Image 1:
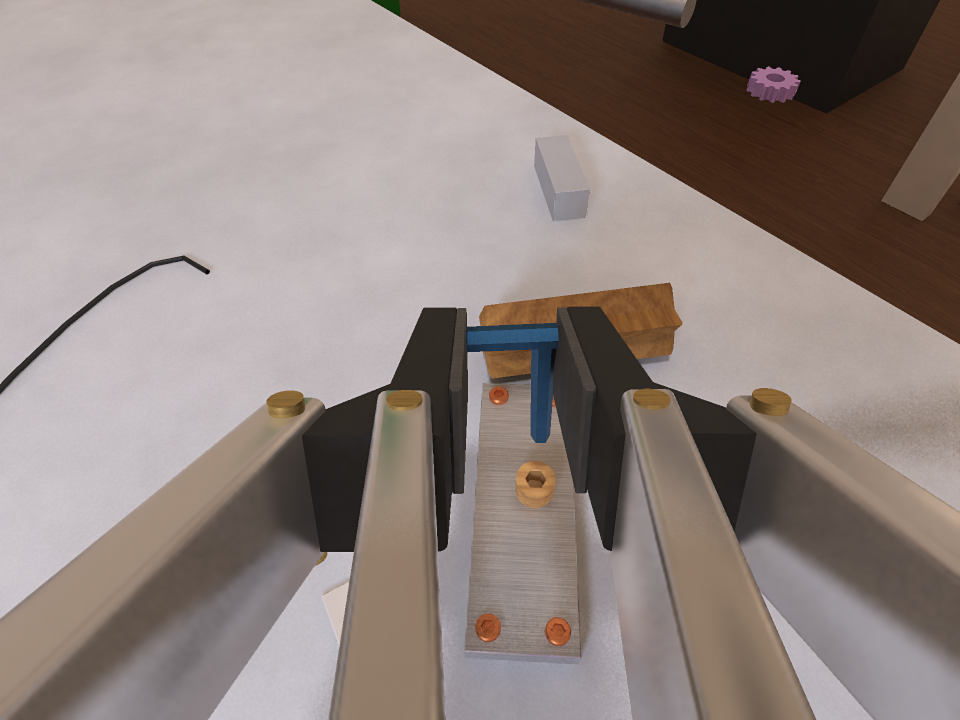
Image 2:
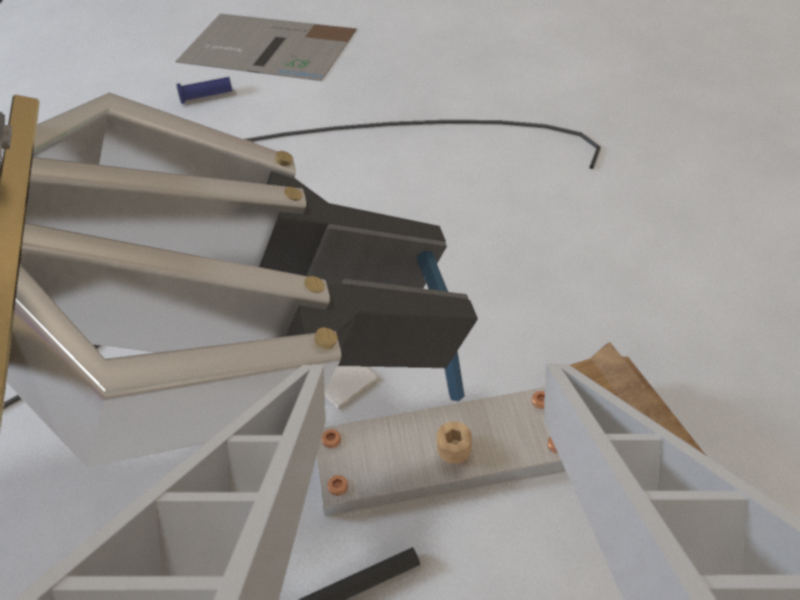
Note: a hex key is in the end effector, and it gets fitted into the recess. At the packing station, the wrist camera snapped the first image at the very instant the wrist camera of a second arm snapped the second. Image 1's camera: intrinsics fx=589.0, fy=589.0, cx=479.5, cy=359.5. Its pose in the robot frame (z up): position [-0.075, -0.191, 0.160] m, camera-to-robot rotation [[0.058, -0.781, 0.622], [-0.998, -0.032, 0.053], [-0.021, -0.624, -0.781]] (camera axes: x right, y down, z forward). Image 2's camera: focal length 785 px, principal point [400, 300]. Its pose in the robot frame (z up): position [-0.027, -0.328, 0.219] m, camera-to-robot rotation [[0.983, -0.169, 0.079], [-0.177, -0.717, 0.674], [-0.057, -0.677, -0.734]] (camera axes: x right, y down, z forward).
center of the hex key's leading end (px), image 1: [540, 435]
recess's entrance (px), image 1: [535, 478]
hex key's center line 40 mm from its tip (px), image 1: [544, 342]
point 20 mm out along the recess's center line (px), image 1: [540, 440]
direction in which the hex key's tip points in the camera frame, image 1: [0.07, 0.55, 0.83]
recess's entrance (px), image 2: [454, 436]
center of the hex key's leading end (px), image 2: [456, 395]
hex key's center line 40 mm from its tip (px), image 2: [440, 299]
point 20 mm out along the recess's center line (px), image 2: [453, 398]
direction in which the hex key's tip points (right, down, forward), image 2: [0.15, 0.69, 0.71]
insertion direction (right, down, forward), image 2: [0.06, 0.68, 0.73]
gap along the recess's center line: 20.9 mm
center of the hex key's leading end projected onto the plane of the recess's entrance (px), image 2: [457, 435]
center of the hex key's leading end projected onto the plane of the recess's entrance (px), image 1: [535, 475]

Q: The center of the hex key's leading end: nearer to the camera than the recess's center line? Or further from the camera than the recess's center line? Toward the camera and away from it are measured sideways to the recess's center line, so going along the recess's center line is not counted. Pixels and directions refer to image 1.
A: further

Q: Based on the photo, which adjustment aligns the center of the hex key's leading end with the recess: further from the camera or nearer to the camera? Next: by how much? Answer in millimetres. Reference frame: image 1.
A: nearer, 0.9 mm

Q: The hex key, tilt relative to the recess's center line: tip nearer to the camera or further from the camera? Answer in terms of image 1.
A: further

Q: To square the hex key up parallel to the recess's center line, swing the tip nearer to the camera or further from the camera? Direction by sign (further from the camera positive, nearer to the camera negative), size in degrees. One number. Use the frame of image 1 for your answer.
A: -5.4

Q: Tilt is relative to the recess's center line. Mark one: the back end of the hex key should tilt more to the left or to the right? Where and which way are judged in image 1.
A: right

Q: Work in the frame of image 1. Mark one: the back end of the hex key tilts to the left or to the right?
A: left

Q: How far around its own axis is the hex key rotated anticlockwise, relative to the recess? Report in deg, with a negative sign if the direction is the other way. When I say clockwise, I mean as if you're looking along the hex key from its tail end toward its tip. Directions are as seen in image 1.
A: 3.4

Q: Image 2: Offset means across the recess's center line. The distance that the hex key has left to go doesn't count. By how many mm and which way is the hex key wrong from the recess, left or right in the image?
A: 0.9 mm right

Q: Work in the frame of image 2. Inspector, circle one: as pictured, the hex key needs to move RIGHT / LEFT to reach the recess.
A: Left
